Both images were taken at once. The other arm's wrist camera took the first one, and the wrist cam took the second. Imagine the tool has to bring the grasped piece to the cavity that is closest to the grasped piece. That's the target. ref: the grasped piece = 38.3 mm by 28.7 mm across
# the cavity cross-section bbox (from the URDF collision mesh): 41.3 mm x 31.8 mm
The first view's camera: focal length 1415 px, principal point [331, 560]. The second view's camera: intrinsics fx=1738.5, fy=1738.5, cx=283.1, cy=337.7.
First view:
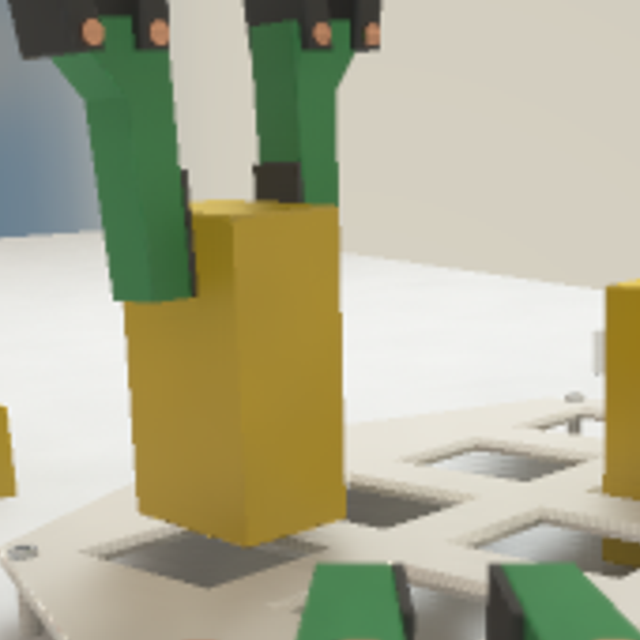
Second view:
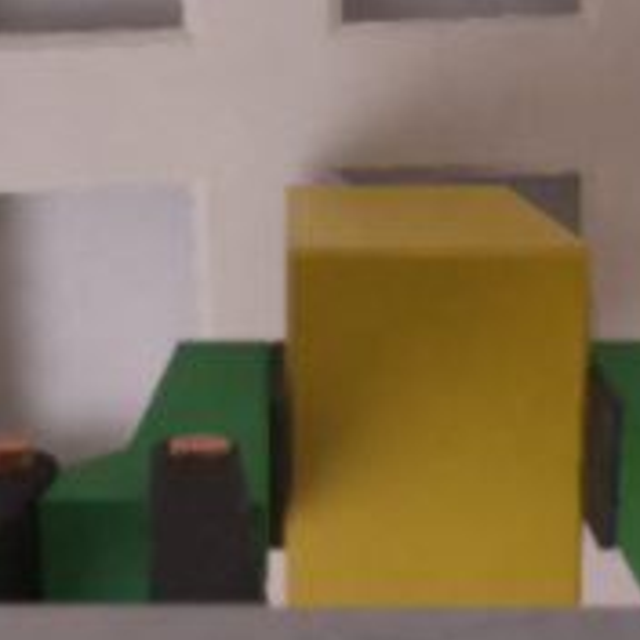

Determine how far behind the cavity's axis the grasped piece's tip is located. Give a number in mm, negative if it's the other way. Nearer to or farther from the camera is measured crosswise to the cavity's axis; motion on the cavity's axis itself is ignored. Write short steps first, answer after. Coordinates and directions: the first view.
The first view: tip at [240, 517], cavity at [202, 549]
The second view: tip at [392, 328], cavity at [467, 329]
Let g be the gap along the axis, d the offset away from the first view's camera, and s the offset to the right in the first view
s ≈ 9.0 mm
In the first view it looks 6.5 mm out along the axis: 0.96 g + 0.28 d = 6.5
In the second view it looks -8.8 mm across the axis (right is positive): -0.91 d - 0.42 s = -8.8
Solving: g = 5.2 mm, d = 5.5 mm
So: +5.5
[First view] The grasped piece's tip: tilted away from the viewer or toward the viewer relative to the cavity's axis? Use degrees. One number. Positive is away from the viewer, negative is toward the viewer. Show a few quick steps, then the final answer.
If it were straight, the grasped piece would be seen about 75° from end-on
It's seen about 73° from end-on
Its back end leans 75 - 73 = 2° toward the viewer, so its tip points away from the viewer
So: +2
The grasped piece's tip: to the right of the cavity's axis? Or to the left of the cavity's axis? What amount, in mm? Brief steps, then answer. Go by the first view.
Tip at [240, 517], cavity at [202, 549]
Gap along the axis ≈ 5.2 mm
Pushed straight in, it lands at [242, 539]
Its miss has a component of 40.5 px to the right
Scale that way ≈ 4.5 px/mm
Offset = 40.5 / 4.5 = 9.0 mm
So: 9.0 mm right
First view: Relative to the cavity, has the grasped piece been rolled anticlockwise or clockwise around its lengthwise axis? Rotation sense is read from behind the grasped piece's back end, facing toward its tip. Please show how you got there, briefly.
Across its tip, its midline runs from [192, 531] to [286, 504]
Matched to the cavity, that would run from [194, 531] to [284, 504]
So it's rolled about 2° clockwise
So: Clockwise
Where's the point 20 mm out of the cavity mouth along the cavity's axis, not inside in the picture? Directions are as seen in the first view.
[195, 461]
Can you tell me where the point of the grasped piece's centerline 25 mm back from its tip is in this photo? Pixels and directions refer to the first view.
[235, 408]
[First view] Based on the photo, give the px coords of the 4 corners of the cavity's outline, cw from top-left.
[87, 551], [196, 519], [319, 548], [209, 584]
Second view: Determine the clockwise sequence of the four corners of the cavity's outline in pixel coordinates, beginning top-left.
[347, 182], [583, 174], [583, 470], [355, 478]
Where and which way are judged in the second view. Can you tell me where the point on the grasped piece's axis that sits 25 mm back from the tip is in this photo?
[405, 363]
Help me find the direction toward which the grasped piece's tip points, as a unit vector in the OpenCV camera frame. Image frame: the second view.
[0.00, -0.17, 0.98]
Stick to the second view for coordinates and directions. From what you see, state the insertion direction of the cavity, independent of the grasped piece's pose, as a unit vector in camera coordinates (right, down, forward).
[0.00, -0.21, 0.98]
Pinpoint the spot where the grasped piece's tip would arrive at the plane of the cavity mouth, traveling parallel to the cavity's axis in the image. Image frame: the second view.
[390, 320]
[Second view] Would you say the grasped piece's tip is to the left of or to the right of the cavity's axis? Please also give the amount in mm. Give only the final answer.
10.5 mm left
